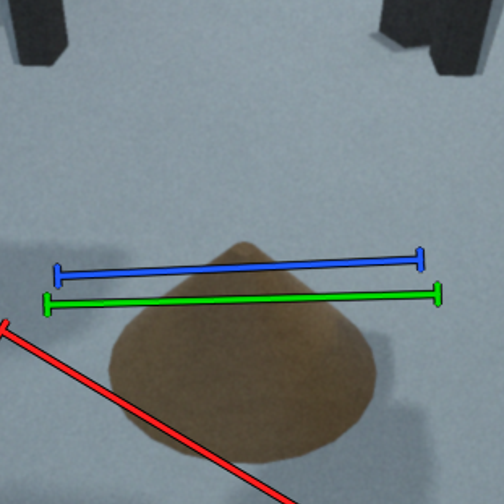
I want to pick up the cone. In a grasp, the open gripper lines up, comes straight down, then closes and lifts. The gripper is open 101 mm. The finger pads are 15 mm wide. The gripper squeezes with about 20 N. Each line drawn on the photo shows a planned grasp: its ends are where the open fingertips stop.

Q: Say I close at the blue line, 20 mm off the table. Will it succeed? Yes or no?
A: No
